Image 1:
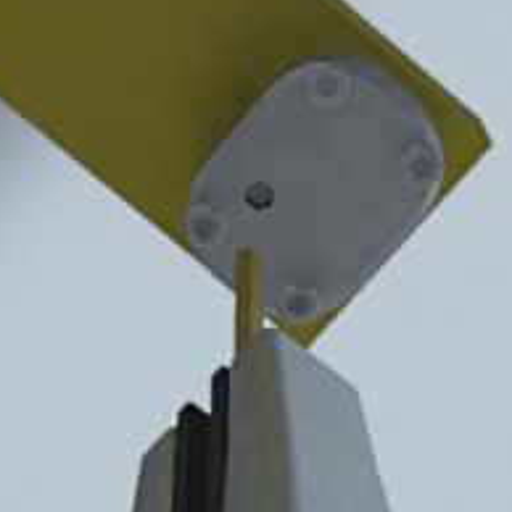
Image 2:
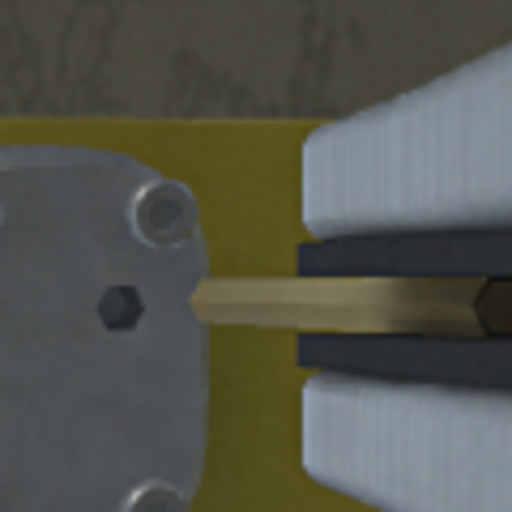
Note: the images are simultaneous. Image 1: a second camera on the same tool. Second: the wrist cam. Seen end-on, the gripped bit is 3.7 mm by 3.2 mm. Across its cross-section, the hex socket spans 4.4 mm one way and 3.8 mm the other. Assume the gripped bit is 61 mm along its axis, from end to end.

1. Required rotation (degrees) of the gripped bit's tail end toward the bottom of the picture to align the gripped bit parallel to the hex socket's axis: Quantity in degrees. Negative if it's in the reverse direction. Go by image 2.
3
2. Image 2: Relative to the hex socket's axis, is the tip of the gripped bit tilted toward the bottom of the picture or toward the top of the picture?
Down
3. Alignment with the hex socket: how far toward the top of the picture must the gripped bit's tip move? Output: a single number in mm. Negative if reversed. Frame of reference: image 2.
-2
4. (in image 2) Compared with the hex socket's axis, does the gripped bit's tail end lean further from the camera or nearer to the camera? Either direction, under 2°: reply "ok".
Nearer
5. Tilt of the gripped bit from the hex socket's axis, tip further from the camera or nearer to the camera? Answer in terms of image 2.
Further
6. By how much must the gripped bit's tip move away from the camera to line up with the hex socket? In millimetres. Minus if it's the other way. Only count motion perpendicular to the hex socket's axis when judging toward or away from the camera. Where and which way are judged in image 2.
2
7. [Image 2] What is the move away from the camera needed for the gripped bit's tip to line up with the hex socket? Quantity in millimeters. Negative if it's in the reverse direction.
2
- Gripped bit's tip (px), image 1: (248, 259)
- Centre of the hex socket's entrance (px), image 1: (259, 195)
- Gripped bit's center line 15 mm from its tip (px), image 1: (248, 308)
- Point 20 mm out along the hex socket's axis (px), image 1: (251, 227)
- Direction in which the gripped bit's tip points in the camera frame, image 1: [0.02, -0.45, 0.89]
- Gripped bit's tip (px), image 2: (212, 301)
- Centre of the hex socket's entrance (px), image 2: (120, 308)
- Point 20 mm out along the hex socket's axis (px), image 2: (215, 330)
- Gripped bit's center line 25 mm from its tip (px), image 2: (308, 303)
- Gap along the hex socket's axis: 24 mm
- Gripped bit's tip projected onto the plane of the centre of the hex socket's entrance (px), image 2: (99, 277)
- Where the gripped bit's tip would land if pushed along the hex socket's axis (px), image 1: (257, 218)
